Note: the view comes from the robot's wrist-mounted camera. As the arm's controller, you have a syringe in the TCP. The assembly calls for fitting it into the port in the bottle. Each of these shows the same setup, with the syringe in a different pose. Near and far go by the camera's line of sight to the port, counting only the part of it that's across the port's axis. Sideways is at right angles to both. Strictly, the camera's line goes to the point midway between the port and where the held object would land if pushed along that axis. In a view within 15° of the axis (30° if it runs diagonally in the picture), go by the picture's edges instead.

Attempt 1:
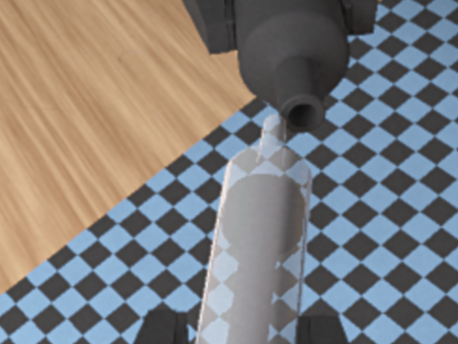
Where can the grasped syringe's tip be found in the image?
(275, 123)
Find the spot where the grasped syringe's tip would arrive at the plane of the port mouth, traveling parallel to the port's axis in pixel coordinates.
(274, 116)

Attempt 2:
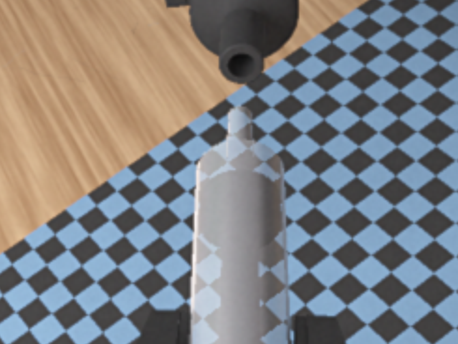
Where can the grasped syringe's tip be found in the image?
(240, 114)
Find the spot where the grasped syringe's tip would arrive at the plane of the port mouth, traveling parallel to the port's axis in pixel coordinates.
(241, 80)

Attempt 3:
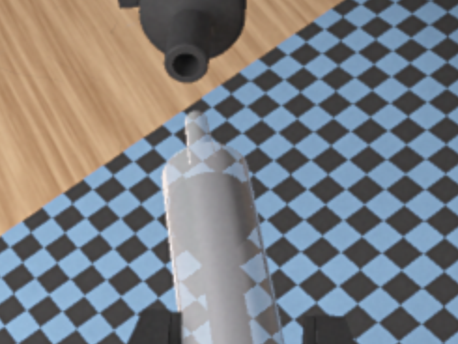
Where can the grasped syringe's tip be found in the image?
(196, 119)
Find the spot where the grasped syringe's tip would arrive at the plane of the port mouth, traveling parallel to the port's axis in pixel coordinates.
(200, 74)

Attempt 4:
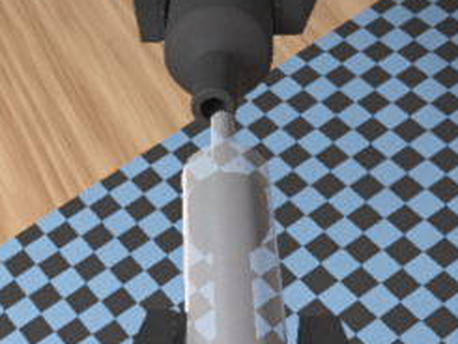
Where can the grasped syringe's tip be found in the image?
(222, 120)
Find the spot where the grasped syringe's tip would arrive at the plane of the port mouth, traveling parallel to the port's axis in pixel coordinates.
(223, 106)

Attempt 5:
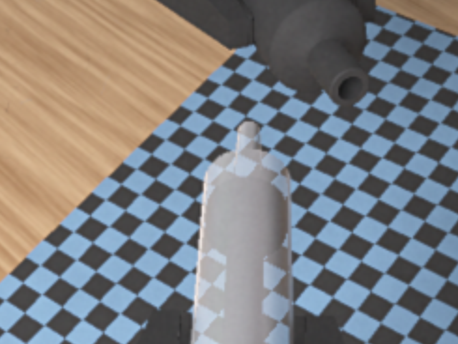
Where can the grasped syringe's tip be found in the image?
(249, 130)
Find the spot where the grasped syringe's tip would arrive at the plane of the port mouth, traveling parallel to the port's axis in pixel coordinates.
(230, 97)

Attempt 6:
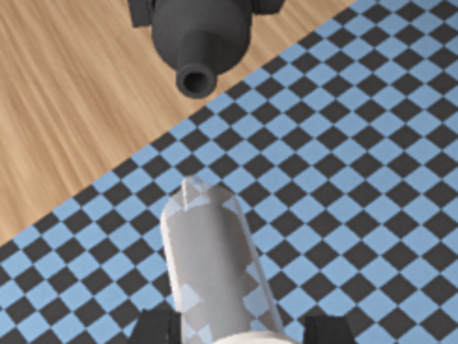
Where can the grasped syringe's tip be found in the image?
(192, 184)
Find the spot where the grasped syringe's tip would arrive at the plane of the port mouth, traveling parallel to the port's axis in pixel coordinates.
(199, 107)

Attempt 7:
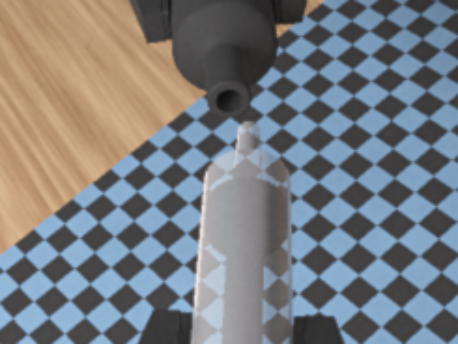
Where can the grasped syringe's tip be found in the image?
(249, 130)
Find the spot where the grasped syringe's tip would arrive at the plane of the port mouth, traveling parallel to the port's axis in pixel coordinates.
(245, 93)

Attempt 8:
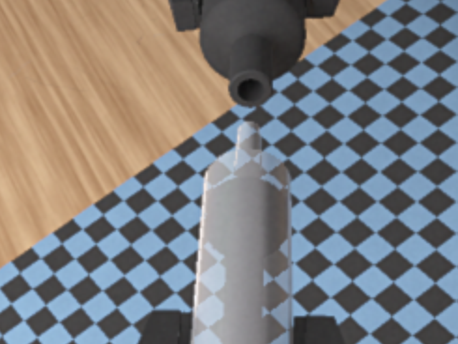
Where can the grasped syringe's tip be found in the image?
(249, 130)
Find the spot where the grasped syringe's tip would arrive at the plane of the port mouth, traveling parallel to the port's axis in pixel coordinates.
(250, 90)
